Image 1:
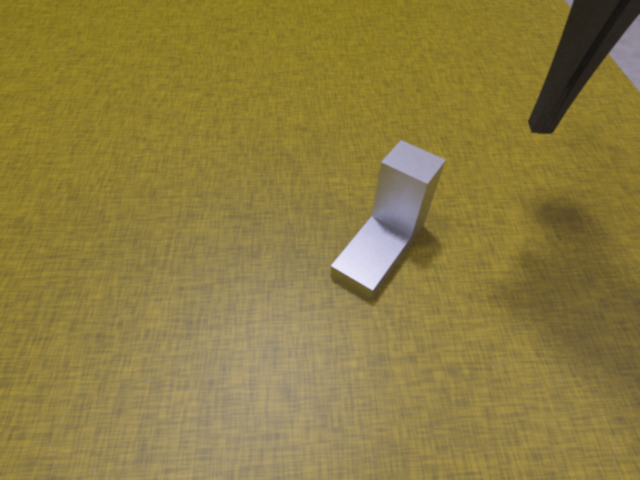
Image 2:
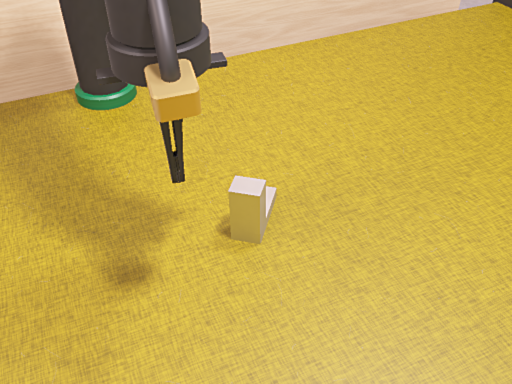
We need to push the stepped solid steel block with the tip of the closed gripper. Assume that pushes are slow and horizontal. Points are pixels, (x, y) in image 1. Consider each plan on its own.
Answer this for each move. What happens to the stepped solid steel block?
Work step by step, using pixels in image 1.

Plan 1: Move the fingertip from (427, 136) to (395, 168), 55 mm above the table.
Center of mass: (394, 215)
Looking along the push, its line passes 11 mm right of the center of mass.
Pushing on the right turns it counterclockwise.
Answer: It slides, and turns counterclockwise by about 20° (seen from above).

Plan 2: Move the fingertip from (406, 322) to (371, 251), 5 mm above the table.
Center of mass: (394, 215)
Looking along the push, its line passes 19 mm left of the center of mass.
Pushing on the left turns it clockwise.
Answer: It slides, and turns clockwise by about 35° (seen from above).

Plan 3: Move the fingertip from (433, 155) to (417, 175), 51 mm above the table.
Center of mass: (394, 215)
Looking along the push, its line passes 3 mm left of the center of mass.
That leaves almost no lever to turn it.
Answer: It slides along with almost no turn.

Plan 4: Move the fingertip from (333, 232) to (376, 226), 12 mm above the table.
Center of mass: (394, 215)
Looking along the push, its line passes 2 mm left of the center of mass.
The fingertip meets that side 44° from head-on, so it slides along it, and the force ends up right of the center of mass.
That turns it counterclockwise.
Answer: It slides, and turns counterclockwise by about 15° (seen from above).

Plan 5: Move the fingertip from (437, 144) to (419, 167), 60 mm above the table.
Center of mass: (394, 215)
Looking along the push, its line passes 4 mm left of the center of mass.
That leaves almost no lever to turn it.
Answer: It slides along with almost no turn.

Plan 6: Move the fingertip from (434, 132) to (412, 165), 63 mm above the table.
Center of mass: (394, 215)
Looking along the push, its line passes 1 mm left of the center of mass.
That leaves almost no lever to turn it.
Answer: It slides along with almost no turn.

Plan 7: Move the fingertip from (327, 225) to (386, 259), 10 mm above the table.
Center of mass: (394, 215)
Looking along the push, its line passes 25 mm right of the center of mass.
Pushing on the right turns it counterclockwise.
Answer: It slides, and turns counterclockwise by about 45° (seen from above).
